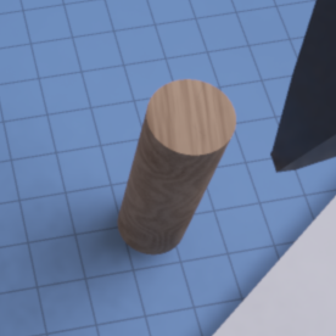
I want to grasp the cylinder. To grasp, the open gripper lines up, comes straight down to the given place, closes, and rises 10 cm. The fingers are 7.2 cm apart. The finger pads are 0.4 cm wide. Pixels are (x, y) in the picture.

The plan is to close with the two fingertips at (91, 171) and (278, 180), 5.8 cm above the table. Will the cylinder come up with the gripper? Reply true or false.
true
